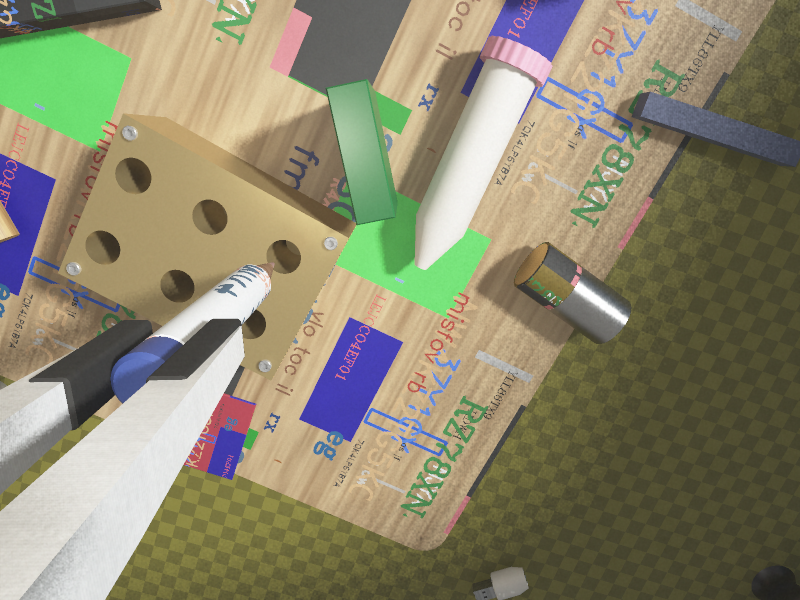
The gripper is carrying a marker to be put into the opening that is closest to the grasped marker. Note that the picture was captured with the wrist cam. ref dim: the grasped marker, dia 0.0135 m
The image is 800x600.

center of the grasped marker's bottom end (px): (272, 263)
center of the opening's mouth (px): (283, 257)
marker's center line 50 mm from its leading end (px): (234, 299)
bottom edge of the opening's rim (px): (284, 273)
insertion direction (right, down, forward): [0.00, -0.27, 0.96]
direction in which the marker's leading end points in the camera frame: [0.00, -0.27, 0.96]
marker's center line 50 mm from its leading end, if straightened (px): (234, 299)
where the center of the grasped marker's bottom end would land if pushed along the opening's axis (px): (281, 255)

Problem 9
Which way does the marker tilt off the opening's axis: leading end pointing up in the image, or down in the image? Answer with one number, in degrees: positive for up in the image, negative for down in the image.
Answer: 0

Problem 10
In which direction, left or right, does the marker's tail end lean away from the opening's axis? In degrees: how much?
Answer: 0 deg

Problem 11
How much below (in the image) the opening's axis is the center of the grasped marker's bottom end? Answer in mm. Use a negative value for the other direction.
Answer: -0.7
